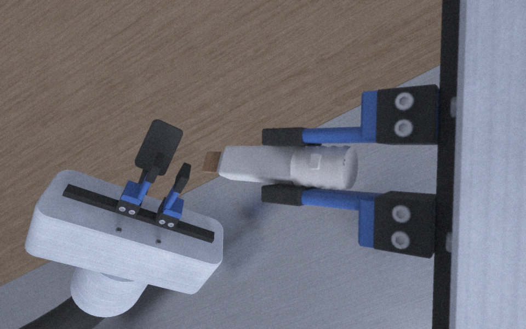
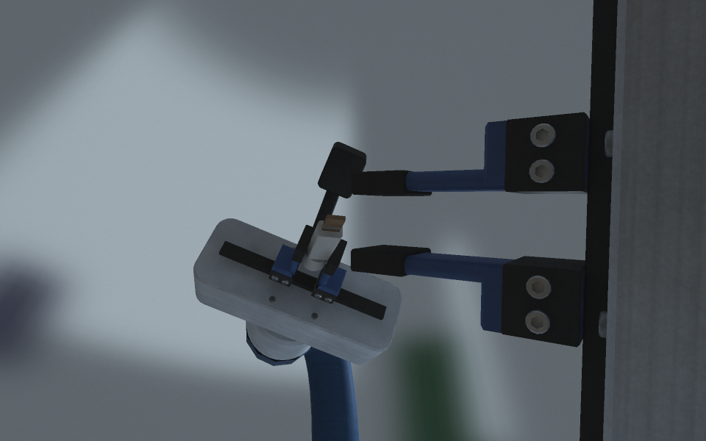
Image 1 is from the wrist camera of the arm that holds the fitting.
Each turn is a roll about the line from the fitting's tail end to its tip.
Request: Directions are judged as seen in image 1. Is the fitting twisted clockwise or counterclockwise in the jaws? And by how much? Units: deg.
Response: 19° clockwise
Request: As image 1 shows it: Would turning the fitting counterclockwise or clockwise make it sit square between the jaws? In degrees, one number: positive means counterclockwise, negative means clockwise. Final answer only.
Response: +19
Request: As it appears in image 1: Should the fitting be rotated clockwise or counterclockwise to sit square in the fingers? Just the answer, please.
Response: Counterclockwise
